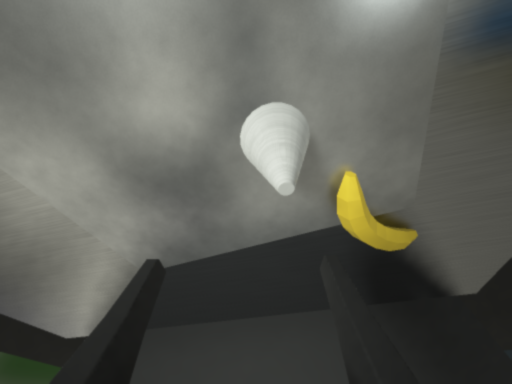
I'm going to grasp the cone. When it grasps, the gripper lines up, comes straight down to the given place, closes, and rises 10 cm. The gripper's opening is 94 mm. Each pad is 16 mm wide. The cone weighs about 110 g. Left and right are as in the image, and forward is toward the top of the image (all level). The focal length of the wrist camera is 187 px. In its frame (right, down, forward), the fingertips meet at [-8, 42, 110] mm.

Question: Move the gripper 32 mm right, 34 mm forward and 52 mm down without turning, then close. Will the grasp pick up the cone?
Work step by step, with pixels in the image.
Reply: Open fingertips: [222, 170] and [355, 167]
Their height above the table: 66 mm
Way in: clear.
The fingers overlap it by 17 mm from their tips.
Width at the pads: 22 mm
Once gripped, the pads press on it about 20° from head-on.
Weight: about 110 g
Center of mass: [277, 150], 4 mm horizontally from the middle of where it's gripped
The pads can hold that.
Answer: Yes

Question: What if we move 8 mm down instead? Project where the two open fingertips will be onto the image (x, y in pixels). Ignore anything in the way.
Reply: [167, 253] and [318, 249]

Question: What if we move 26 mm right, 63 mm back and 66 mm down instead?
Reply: [228, 241] and [316, 240]

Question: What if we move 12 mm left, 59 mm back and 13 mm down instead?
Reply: [176, 290] and [288, 288]

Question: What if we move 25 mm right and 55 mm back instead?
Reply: [217, 305] and [339, 303]

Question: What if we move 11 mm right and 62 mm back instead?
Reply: [199, 309] and [319, 306]

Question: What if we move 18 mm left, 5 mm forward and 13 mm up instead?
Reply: [115, 283] and [296, 279]

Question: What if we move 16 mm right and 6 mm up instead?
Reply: [187, 273] and [353, 270]

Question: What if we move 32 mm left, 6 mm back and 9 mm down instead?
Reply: [121, 257] and [265, 254]
